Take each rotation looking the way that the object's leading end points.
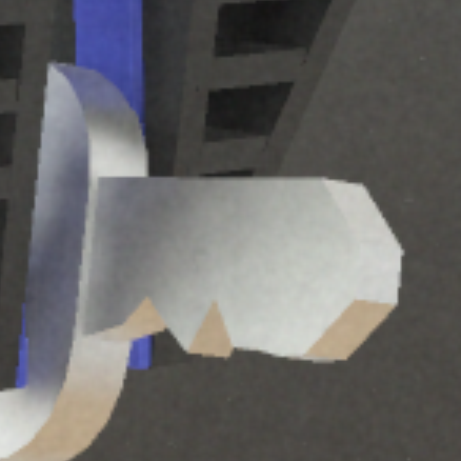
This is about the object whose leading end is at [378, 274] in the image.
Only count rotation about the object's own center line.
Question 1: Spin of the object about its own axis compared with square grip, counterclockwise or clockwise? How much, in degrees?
13.0° counterclockwise
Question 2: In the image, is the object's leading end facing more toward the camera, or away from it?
toward
